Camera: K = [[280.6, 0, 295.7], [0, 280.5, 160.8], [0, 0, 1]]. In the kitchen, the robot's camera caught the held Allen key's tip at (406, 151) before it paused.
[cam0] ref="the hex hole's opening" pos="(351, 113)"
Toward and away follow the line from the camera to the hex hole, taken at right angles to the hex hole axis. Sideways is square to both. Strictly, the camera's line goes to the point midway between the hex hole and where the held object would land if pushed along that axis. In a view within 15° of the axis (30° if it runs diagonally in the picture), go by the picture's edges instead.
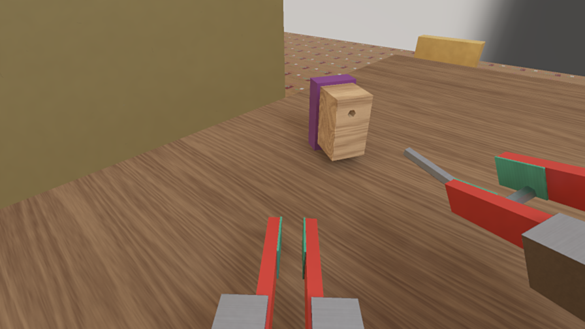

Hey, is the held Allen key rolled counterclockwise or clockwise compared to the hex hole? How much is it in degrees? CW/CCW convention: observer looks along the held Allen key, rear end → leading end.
Can't tell exactly from this view: somewhere between 9° clockwise and 28° counterclockwise. I'd look again from closer, or from another side.
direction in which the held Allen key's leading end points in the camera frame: [-0.35, -0.49, 0.80]
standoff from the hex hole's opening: 65.6 mm
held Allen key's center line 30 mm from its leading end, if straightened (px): (442, 179)
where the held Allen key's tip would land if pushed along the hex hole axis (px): (355, 111)
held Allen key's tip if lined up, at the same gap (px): (402, 154)
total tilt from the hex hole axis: 2°
